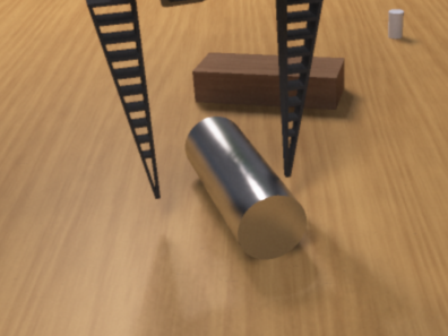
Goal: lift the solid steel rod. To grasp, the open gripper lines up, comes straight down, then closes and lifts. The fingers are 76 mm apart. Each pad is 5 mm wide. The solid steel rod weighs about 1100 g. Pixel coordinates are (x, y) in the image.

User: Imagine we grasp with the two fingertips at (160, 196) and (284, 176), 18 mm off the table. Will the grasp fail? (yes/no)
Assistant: no
